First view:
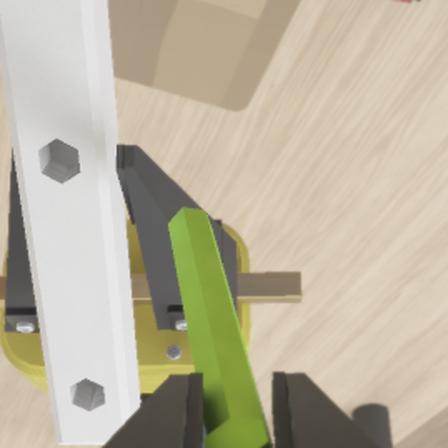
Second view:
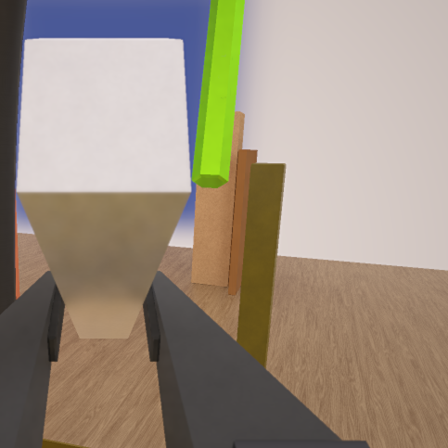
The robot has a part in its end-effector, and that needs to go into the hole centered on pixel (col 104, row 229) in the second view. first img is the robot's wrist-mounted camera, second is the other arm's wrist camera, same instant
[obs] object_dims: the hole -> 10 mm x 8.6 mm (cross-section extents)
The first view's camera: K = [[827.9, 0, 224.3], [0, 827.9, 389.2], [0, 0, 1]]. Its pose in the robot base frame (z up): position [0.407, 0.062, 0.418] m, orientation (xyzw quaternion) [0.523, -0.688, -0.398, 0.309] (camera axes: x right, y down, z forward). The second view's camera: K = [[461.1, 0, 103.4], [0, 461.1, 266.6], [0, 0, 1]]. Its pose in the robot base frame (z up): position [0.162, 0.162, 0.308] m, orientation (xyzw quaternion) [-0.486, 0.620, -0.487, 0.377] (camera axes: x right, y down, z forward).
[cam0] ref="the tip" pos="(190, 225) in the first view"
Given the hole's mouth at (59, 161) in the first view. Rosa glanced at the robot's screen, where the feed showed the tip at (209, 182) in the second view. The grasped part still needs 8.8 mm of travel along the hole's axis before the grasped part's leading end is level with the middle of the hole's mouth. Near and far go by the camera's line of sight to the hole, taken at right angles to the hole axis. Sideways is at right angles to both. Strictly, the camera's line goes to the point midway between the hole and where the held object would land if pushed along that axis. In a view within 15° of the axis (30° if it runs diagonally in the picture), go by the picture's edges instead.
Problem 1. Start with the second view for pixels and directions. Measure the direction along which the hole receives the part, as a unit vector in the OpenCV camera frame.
[0.00, 0.96, -0.27]

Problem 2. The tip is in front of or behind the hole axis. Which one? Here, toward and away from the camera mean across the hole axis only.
in front

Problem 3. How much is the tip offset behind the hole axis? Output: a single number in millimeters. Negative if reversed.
-8.3

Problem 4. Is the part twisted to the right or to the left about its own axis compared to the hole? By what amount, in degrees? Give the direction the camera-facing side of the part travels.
right, 17 degrees

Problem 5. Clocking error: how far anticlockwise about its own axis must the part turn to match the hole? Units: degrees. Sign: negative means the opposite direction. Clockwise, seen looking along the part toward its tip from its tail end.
-17

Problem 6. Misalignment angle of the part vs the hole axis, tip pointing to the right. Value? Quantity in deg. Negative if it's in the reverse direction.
-8

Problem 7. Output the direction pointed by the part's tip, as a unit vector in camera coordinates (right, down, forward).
[-0.14, 0.97, -0.19]

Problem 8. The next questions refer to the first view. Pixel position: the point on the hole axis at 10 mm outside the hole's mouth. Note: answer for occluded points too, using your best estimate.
(50, 175)

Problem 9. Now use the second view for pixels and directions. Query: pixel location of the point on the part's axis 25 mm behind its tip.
(217, 98)

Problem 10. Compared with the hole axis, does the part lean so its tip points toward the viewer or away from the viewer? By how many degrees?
away, 4 degrees

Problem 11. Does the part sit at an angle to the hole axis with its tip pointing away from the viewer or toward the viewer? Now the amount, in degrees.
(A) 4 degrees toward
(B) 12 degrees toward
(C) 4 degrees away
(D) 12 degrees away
C

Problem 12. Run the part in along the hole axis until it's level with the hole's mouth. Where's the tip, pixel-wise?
(211, 213)

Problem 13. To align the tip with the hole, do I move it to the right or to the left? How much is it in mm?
left, 29.4 mm

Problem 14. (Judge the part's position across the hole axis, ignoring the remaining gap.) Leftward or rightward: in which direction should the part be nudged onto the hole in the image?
Leftward

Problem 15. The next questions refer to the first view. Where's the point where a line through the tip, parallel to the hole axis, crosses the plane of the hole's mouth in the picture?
(191, 212)
